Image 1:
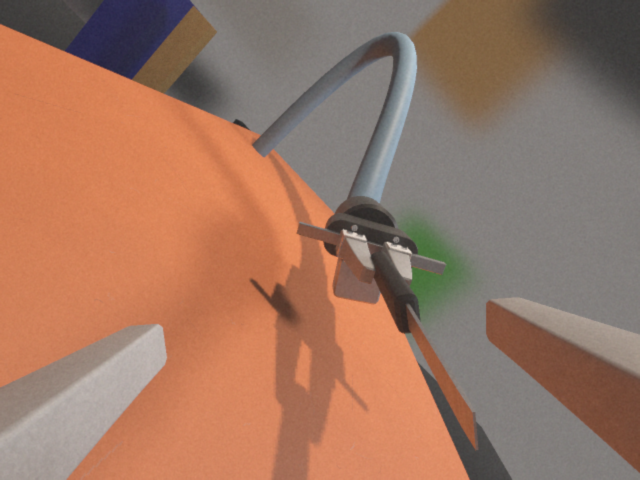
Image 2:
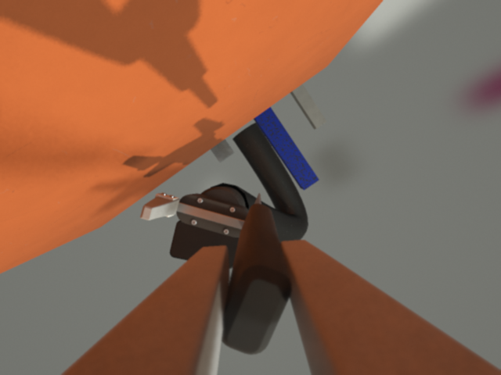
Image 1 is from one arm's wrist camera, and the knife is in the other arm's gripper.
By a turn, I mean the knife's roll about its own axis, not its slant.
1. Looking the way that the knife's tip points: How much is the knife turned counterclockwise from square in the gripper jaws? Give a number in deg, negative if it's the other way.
-26
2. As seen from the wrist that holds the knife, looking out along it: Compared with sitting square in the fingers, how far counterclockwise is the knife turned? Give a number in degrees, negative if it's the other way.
-26
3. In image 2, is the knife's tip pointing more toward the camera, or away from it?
away
